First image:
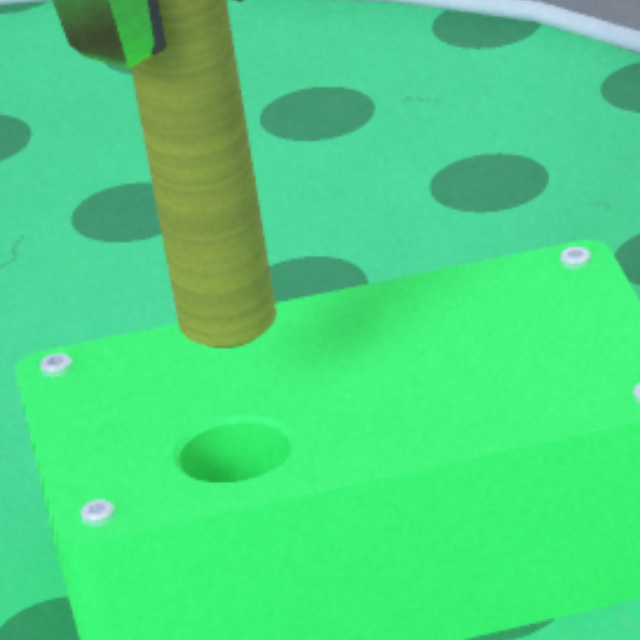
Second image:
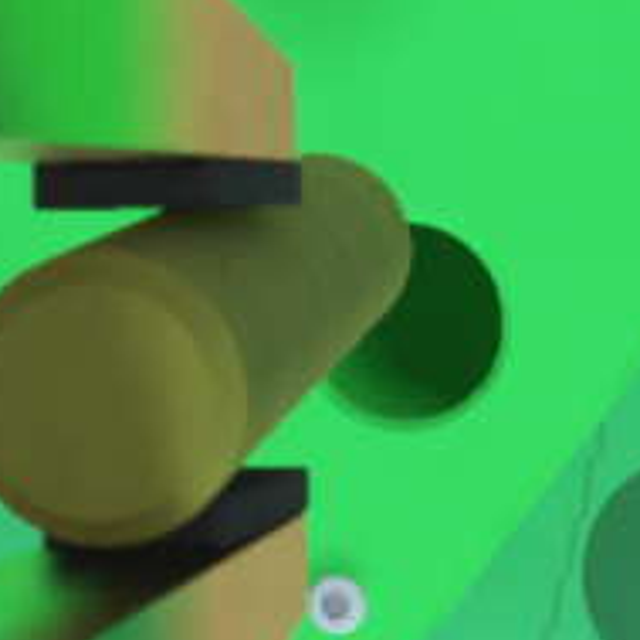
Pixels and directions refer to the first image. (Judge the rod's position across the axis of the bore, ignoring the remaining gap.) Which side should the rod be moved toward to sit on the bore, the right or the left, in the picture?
left

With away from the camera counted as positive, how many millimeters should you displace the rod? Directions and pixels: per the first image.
-6.2 mm

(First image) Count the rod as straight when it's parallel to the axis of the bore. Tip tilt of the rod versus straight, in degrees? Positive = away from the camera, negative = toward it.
+6°
